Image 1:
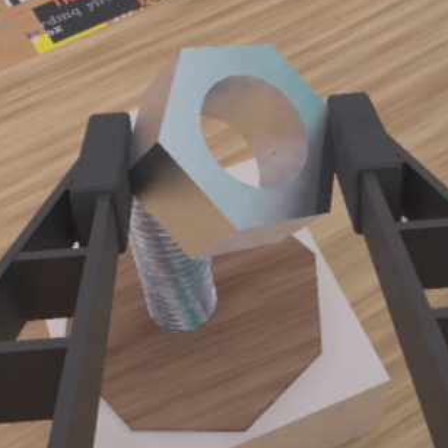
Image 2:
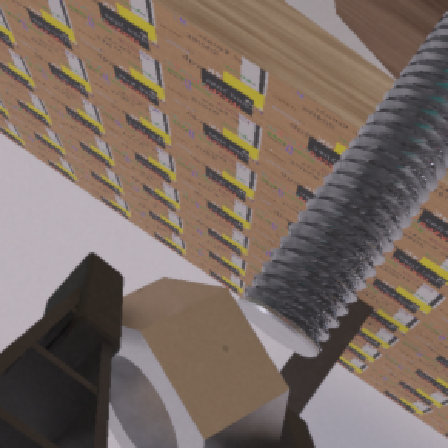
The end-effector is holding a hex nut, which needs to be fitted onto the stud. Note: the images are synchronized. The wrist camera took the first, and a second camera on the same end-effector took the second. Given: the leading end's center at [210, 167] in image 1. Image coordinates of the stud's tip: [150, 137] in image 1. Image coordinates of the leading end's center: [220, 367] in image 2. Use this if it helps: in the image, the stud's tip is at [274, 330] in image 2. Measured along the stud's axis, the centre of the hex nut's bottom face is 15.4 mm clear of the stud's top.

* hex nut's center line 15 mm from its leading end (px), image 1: [249, 134]
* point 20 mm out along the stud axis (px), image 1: [138, 75]
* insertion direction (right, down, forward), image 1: [0.06, 0.65, 0.76]
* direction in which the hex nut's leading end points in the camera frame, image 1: [-0.44, 0.43, 0.79]
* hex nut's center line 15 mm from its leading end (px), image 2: [149, 406]
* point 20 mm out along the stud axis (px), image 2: [216, 411]
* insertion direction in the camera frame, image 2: [0.59, -0.80, 0.12]
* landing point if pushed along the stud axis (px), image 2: [271, 295]
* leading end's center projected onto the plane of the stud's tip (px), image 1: [215, 212]

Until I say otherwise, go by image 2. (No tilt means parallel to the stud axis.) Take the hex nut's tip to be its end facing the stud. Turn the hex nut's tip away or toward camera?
toward

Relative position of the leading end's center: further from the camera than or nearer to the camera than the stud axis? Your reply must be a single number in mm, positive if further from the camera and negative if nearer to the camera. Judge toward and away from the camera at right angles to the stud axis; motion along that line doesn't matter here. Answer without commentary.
-23.5

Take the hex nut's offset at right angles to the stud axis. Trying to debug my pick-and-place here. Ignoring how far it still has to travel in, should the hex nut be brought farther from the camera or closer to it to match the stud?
Farther
